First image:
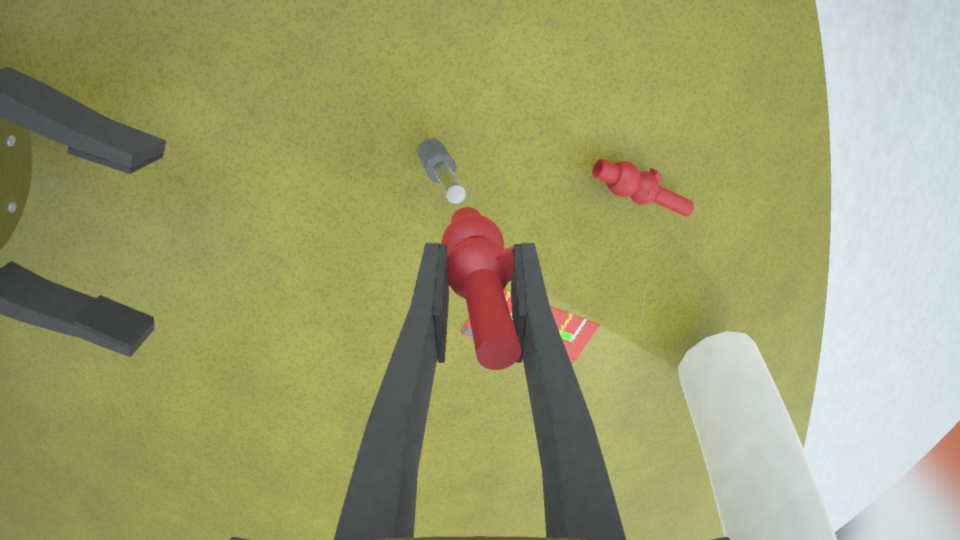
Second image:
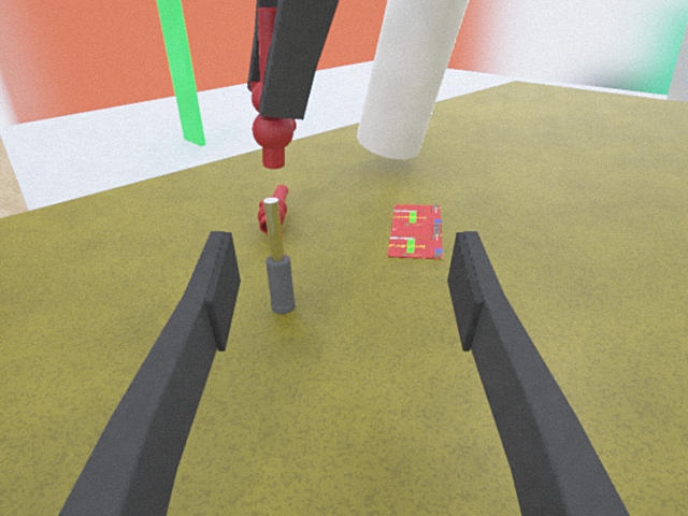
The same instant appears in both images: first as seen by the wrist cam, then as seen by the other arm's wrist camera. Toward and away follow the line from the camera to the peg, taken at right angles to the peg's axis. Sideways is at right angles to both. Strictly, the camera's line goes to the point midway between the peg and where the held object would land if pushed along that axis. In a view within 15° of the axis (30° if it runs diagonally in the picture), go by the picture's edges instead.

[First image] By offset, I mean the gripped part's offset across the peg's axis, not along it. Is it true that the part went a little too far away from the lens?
Yes

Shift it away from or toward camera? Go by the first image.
Toward

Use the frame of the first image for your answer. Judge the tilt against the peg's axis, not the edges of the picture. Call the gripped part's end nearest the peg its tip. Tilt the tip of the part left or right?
Left

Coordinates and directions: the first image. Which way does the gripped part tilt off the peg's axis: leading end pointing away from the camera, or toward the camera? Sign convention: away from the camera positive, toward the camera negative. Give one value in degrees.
-1

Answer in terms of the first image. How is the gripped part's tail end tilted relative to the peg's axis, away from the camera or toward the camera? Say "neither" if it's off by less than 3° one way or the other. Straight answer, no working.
neither
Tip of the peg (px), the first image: (456, 194)
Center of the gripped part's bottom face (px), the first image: (466, 221)
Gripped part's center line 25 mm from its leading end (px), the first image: (474, 252)
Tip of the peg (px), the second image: (270, 200)
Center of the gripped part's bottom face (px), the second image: (273, 164)
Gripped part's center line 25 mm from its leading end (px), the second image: (272, 120)
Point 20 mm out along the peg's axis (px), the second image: (266, 166)
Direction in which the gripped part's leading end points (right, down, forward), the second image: [-0.06, 0.83, 0.55]
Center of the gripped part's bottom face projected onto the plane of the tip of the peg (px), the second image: (277, 198)
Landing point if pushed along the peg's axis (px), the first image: (456, 203)

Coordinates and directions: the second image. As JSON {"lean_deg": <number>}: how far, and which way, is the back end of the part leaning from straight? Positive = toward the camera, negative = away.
{"lean_deg": 5}
